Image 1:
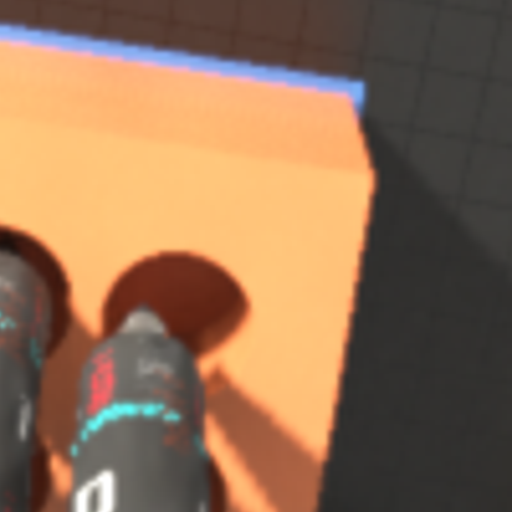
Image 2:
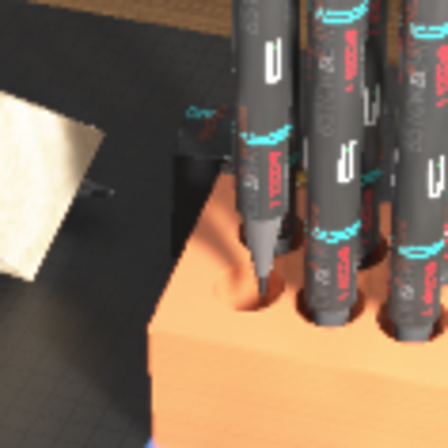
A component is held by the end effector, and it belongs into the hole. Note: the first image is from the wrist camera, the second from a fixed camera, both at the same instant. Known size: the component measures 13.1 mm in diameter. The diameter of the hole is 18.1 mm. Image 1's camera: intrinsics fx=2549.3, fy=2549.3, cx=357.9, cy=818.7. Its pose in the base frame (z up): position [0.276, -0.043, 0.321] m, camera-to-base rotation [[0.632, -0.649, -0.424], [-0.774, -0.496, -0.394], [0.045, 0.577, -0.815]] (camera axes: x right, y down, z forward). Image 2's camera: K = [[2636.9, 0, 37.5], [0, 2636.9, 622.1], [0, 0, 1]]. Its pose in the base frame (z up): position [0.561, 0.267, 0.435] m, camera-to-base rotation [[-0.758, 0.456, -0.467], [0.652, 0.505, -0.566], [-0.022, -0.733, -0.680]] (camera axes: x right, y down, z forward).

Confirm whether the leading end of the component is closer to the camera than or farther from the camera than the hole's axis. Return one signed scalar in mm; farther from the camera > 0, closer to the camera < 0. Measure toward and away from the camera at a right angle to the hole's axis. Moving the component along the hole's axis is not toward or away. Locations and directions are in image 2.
-2.7
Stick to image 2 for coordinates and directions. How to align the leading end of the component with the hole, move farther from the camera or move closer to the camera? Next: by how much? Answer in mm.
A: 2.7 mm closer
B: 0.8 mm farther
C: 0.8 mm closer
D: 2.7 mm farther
D
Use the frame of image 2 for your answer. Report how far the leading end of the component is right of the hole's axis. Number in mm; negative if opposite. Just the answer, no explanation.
3.4
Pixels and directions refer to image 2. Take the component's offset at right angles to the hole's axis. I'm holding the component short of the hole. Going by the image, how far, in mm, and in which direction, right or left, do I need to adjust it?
3.4 mm, left
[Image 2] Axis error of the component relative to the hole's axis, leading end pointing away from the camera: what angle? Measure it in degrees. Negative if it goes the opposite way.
0
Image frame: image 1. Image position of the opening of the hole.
(176, 327)
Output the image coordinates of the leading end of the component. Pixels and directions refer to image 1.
(144, 309)
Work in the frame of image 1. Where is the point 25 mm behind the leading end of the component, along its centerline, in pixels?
(142, 377)
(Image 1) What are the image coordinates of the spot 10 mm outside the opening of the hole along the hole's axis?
(177, 353)
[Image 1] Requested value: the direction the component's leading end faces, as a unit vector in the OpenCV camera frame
[-0.07, -0.47, 0.88]
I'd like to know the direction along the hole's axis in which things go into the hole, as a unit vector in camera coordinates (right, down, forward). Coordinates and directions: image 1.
[-0.07, -0.47, 0.88]
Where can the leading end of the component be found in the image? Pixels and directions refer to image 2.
(262, 293)
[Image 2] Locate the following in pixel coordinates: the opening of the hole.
(248, 286)
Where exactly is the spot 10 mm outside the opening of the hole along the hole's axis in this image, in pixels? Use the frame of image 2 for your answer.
(248, 257)
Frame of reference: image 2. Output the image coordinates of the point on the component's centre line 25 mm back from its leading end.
(261, 217)
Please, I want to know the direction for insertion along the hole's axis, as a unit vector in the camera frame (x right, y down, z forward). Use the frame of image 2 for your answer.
[0.07, 0.64, 0.76]
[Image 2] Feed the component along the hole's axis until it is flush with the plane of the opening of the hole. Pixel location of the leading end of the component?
(262, 294)
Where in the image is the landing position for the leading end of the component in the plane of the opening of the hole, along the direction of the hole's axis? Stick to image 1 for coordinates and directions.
(144, 309)
